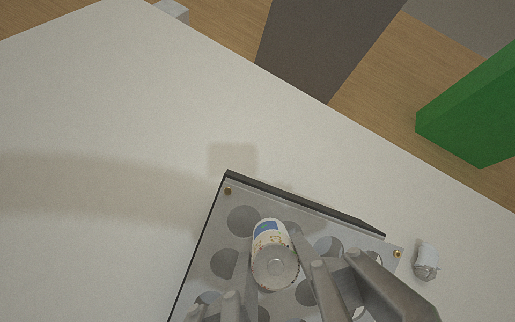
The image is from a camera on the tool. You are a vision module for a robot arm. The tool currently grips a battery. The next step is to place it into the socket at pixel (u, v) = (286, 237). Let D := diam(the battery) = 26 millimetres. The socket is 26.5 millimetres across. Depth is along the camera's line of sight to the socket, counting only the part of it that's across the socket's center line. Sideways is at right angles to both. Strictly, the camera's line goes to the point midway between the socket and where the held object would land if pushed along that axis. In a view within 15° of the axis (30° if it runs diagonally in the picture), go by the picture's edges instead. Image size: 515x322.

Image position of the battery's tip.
(270,234)
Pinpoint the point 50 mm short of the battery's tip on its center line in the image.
(275,266)
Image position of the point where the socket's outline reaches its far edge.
(293,252)
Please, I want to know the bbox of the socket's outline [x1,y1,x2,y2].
[270, 220, 303, 253]
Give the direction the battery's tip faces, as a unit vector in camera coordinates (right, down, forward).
[0.00, 0.00, 1.00]
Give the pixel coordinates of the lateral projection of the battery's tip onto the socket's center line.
(287,238)
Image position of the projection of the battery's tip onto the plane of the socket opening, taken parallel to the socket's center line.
(269,233)
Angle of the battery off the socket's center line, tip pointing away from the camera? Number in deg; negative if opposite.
5
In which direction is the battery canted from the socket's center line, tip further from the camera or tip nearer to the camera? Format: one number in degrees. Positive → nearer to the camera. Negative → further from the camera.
-5
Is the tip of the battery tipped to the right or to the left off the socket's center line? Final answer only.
Right
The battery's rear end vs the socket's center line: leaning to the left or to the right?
Left
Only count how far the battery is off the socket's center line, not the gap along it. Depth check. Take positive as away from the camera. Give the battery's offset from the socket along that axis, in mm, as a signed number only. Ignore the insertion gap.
-9
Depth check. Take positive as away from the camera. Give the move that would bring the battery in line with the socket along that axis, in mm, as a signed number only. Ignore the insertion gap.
+9
